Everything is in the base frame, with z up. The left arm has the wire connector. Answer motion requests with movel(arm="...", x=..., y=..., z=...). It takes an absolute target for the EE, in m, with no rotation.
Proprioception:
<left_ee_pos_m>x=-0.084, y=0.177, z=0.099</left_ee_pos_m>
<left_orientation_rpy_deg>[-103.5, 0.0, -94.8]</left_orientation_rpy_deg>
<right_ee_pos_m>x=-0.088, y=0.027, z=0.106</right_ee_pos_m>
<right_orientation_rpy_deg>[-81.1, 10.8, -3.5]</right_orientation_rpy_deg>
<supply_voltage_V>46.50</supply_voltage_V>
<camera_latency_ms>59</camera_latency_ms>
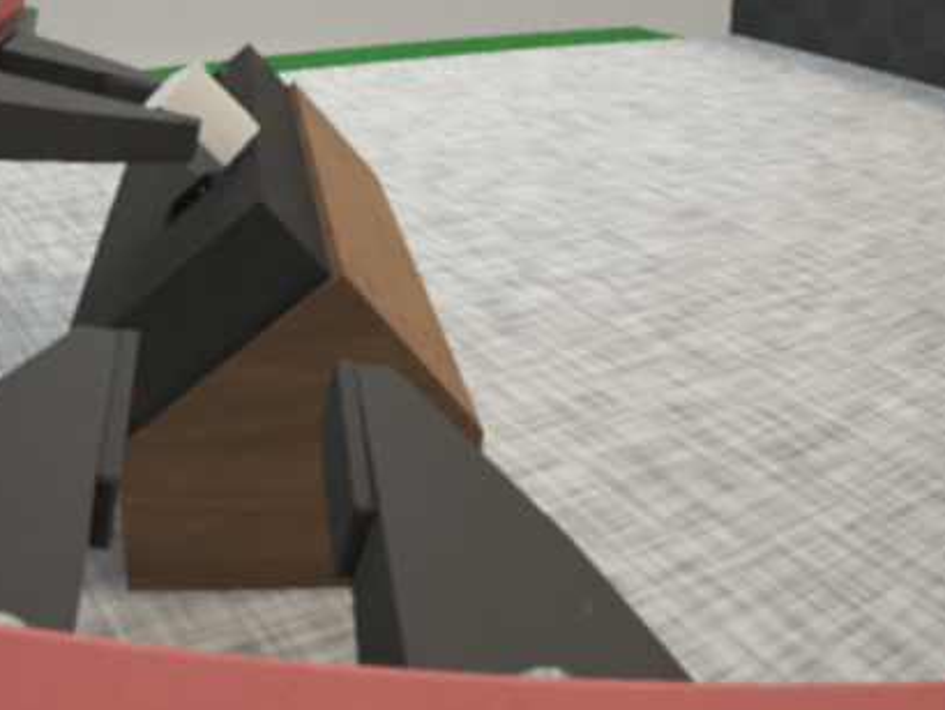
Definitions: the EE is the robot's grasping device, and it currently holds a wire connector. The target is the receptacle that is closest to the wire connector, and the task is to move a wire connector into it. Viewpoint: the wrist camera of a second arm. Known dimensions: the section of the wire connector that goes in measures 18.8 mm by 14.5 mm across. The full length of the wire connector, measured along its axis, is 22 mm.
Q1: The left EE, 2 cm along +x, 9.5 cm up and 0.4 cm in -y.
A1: movel(arm="left", x=-0.064, y=0.173, z=0.194)
